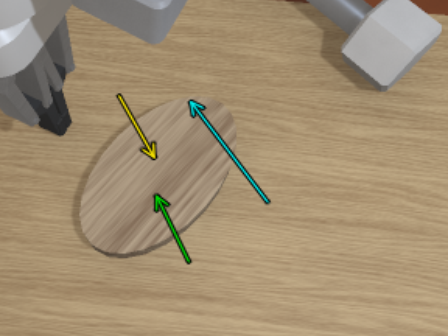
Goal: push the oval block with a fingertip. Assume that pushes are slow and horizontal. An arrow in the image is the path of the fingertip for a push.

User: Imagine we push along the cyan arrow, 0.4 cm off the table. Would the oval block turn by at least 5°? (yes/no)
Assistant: yes
